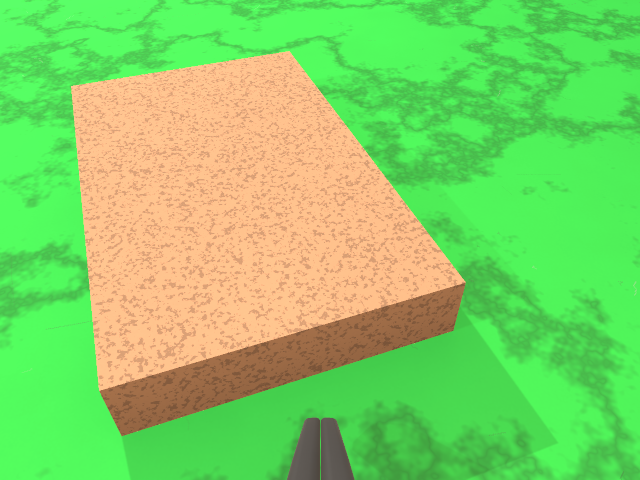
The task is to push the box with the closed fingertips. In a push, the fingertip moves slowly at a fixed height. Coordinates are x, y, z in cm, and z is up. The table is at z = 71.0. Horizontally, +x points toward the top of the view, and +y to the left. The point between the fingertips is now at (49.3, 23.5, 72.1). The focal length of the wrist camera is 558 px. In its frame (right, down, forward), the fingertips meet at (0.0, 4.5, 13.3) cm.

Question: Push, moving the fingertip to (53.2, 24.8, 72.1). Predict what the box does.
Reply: It slides along with almost no turn.
